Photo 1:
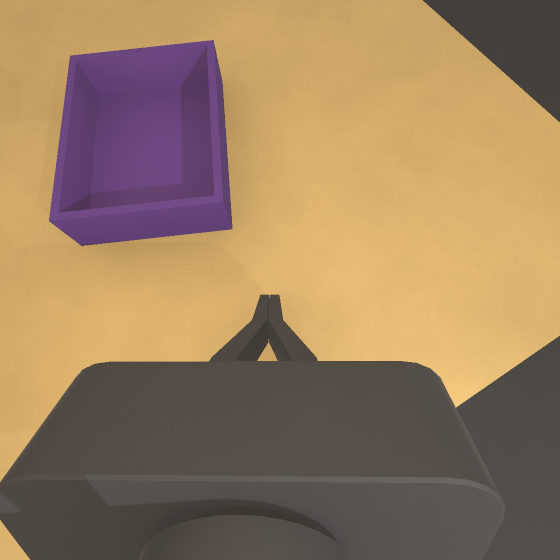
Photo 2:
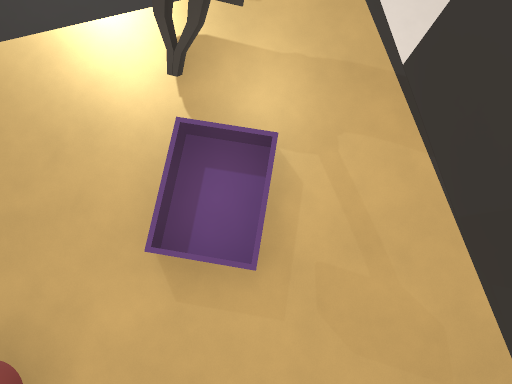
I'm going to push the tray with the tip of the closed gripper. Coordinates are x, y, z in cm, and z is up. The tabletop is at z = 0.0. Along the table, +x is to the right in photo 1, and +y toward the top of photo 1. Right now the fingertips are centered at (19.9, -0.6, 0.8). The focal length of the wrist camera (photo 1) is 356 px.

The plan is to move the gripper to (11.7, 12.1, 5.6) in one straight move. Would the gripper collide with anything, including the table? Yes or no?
Yes
